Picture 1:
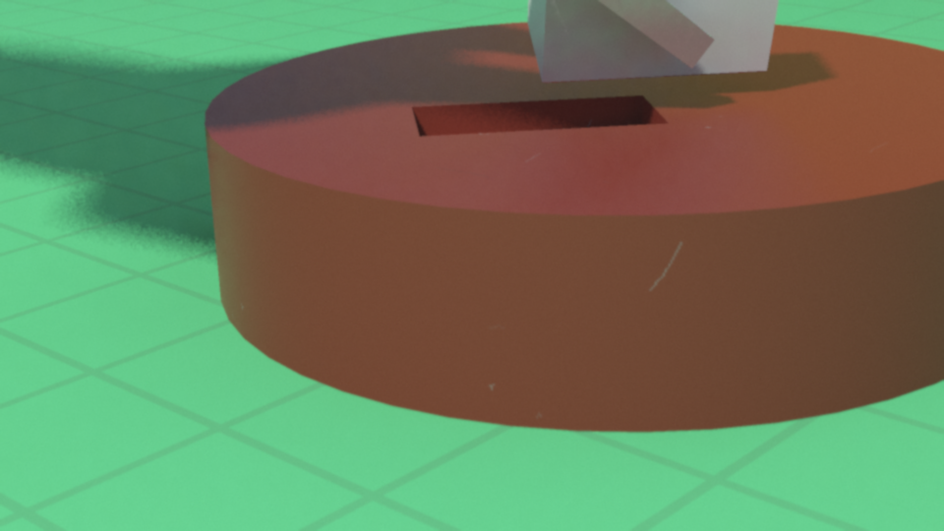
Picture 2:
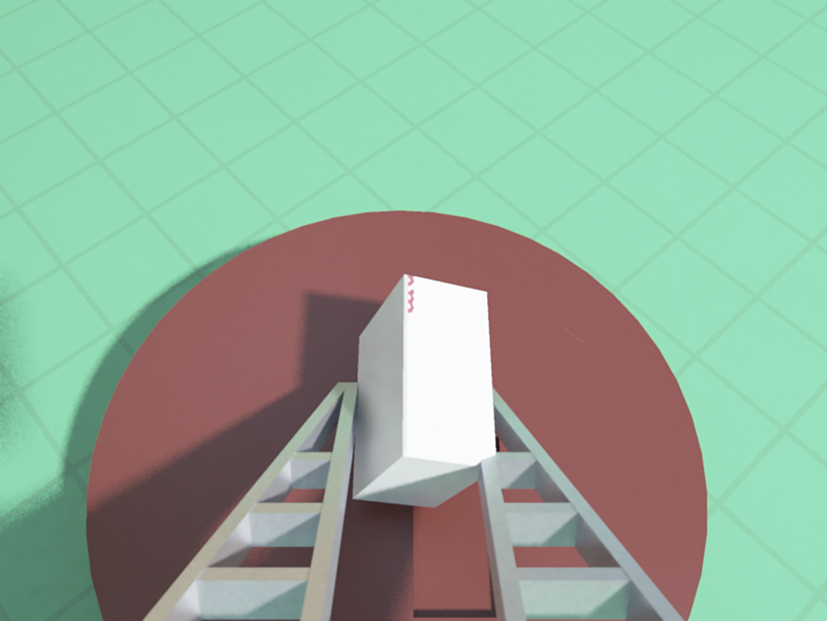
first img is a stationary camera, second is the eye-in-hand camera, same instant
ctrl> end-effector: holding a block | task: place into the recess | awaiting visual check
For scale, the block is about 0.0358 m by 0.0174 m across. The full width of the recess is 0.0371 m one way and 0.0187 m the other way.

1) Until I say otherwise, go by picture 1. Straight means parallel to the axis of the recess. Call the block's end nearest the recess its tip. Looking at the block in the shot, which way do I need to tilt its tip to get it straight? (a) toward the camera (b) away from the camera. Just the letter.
a
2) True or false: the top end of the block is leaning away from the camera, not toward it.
False
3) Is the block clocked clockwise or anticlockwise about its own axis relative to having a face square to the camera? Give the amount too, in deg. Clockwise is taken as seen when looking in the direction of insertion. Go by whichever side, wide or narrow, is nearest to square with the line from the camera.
Anticlockwise, 14.1°
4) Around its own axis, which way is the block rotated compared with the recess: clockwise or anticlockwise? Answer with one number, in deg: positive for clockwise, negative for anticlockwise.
0.0
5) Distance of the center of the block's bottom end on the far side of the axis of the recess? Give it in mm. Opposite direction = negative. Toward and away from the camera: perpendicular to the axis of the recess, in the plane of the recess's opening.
17
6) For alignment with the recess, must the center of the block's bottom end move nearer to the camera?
Yes
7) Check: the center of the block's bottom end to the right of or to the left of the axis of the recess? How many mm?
Right, 17 mm
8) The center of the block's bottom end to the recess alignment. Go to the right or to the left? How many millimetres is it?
Left, 17 mm
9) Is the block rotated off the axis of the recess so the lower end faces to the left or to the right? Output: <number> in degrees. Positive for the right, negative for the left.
-3.6
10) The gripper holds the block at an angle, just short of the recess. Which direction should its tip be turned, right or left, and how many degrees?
Right, 3.6 degrees
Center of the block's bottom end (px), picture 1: (644, 48)
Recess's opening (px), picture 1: (536, 114)
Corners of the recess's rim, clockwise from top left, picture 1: (411, 106), (642, 95), (668, 123), (419, 136)
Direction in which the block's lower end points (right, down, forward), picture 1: [-0.01, 0.75, 0.66]
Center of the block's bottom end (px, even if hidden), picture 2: (394, 419)
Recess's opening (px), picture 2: (458, 521)
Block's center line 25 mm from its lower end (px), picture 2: (442, 372)
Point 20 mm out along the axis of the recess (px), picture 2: (464, 492)
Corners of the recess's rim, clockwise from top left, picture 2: (413, 435), (499, 435), (510, 617), (413, 617)
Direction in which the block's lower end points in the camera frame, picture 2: [-0.37, 0.46, 0.80]
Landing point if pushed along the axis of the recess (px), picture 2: (395, 431)
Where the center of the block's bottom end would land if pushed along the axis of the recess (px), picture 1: (643, 89)
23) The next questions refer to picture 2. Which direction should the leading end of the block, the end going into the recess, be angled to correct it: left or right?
right
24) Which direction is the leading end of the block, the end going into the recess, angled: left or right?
left
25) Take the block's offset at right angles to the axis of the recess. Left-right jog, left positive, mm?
-14 mm
